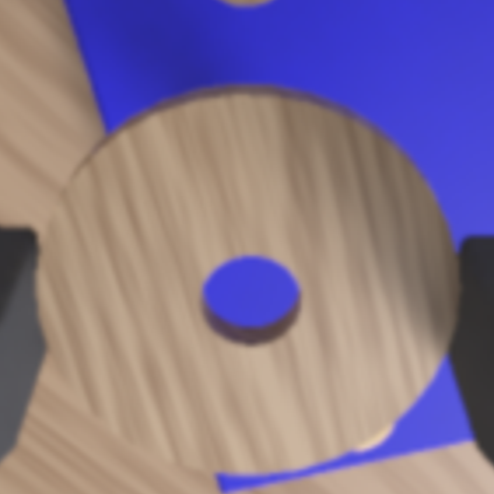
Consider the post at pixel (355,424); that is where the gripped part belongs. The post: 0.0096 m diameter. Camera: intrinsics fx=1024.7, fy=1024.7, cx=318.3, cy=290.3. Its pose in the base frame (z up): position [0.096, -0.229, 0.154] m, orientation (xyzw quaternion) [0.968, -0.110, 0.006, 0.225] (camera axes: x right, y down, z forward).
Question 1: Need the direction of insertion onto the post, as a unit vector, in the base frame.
[0.00, 0.00, -1.00]

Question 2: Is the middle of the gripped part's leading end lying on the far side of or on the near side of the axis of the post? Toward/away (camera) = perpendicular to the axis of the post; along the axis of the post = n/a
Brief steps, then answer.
Leading end at [251, 283], post at [355, 424]
Gap along the axis ≈ 1.3 mm
Pushed straight on, it lands at [251, 277]
Its miss has a component of 156.5 px to the near side
Scale that way ≈ 8.02 px/mm
Offset = 156.5 / 8.02 = 19.5 mm
Answer: Near side

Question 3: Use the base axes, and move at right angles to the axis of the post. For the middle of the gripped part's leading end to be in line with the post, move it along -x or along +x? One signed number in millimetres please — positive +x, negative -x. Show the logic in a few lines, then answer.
Move right ≈ 9.7 mm, along [0.99, -0.13, 0.00]
Move to the far side ≈ 19.5 mm, along [-0.13, -0.99, 0.00]
x: 9.7 × 0.99 + 19.5 × -0.13 = 7.1 mm
Answer: 7.1

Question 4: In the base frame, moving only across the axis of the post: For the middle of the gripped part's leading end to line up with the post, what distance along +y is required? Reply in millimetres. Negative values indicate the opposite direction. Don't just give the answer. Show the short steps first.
Move right ≈ 9.7 mm, along [0.99, -0.13, 0.00]
Move to the far side ≈ 19.5 mm, along [-0.13, -0.99, 0.00]
y: 9.7 × -0.13 + 19.5 × -0.99 = -20.6 mm
Answer: -20.6

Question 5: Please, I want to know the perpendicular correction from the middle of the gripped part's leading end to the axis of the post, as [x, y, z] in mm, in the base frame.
[7.1, -20.6, 0.0]

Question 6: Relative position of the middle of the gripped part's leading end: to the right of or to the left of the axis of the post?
Left

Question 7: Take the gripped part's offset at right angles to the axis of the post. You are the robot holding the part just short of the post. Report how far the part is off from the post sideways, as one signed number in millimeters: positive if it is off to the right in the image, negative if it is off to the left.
-9.7 mm

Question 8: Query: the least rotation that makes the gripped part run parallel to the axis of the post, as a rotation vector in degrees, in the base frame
[0, 0, 0]

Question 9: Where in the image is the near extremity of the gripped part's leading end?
[226, 84]

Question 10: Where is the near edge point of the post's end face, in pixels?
[354, 401]

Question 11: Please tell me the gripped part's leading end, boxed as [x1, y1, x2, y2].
[45, 84, 451, 450]

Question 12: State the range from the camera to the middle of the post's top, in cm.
11.7 cm

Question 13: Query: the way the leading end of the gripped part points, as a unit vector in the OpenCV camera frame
[-0.06, -0.43, 0.90]

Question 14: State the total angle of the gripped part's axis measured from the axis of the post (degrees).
0
